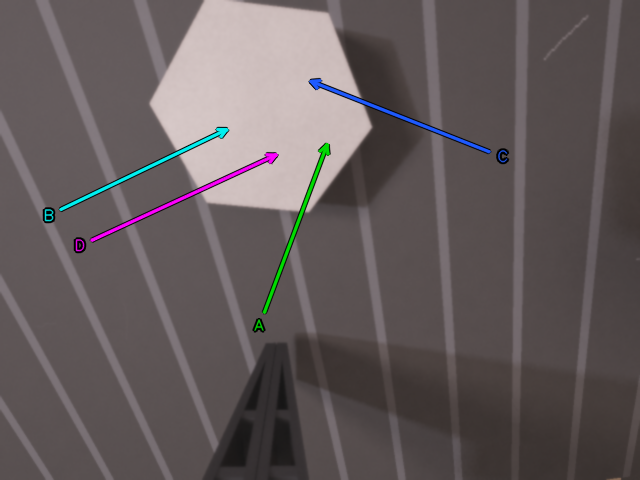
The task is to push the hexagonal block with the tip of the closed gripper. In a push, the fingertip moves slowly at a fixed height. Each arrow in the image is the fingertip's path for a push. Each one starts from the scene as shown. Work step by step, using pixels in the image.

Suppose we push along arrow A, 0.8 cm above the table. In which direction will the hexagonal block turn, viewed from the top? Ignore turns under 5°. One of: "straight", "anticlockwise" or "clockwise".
Center of mass: [266, 113]
Path: [264, 312] to [326, 144]
Looking along the push, its line passes 1.5 cm right of the center of mass.
Pushing on the right turns it counterclockwise.
Answer: anticlockwise

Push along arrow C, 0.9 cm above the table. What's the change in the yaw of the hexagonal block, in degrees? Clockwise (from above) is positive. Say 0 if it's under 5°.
Center of mass: [266, 113]
Path: [489, 151] to [311, 81]
Looking along the push, its line passes 0.9 cm right of the center of mass.
Pushing on the right turns it counterclockwise.
Answer: -12
